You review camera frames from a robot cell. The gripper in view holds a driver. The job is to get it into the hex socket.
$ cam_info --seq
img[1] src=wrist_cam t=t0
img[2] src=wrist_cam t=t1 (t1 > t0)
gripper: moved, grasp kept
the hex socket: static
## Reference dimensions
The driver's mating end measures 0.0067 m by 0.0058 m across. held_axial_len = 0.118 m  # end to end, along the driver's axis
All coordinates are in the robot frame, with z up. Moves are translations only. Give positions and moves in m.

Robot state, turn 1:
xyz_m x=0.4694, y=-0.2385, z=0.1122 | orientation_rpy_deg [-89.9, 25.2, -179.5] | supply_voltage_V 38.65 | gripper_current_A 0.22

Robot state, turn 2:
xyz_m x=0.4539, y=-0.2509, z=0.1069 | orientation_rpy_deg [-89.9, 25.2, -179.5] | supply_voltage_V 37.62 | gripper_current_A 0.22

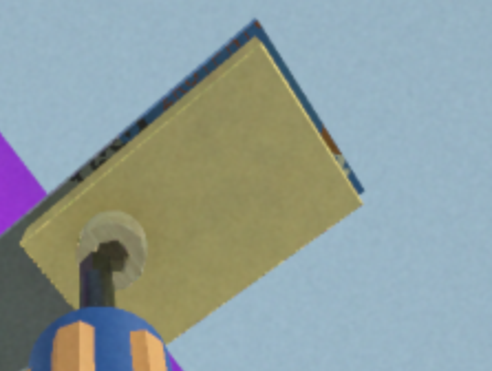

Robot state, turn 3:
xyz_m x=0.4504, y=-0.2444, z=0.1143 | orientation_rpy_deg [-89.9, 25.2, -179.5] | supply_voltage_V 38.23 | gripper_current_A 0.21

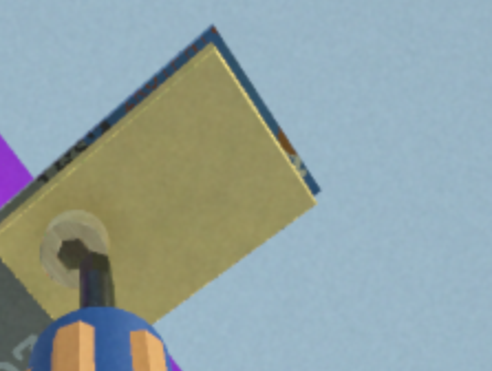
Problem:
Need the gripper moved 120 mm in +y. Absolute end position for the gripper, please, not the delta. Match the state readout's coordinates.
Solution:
x=0.4504, y=-0.1244, z=0.1143
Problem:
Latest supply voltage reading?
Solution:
38.23 V
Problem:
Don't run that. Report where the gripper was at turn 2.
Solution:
x=0.4539, y=-0.2509, z=0.1069
